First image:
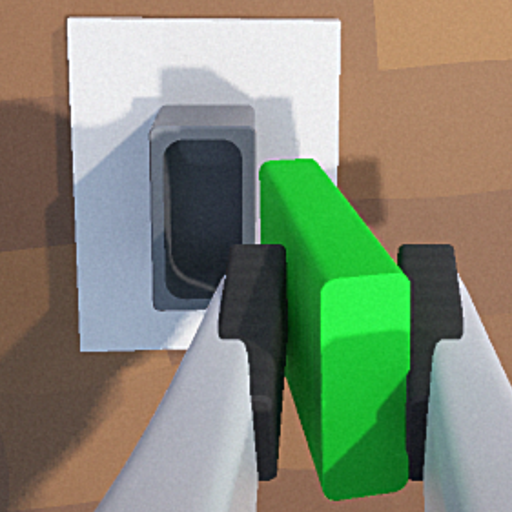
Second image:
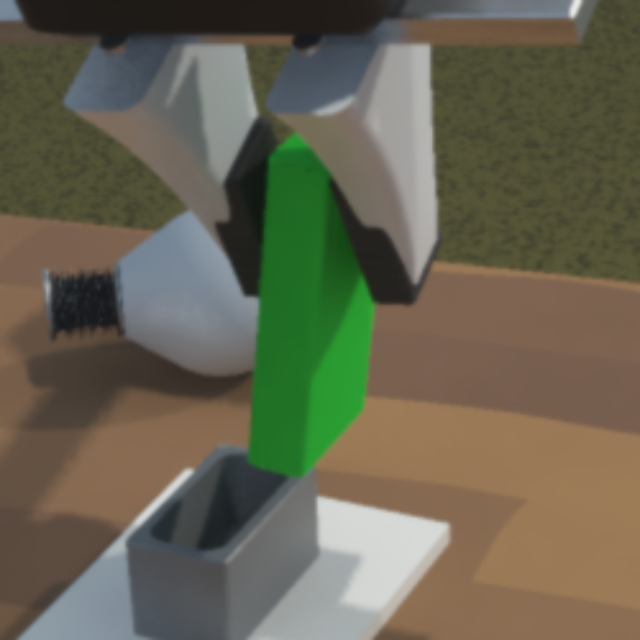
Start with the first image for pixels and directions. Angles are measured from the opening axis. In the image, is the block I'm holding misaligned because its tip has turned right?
No

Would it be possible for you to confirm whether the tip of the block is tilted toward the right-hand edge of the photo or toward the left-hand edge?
It is tilted toward the left-hand edge.

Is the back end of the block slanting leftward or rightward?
It slants rightward.

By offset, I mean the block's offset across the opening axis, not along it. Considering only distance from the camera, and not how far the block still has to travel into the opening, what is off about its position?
It is too close to the camera

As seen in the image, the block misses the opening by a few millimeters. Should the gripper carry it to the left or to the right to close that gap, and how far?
To the left, 17 mm
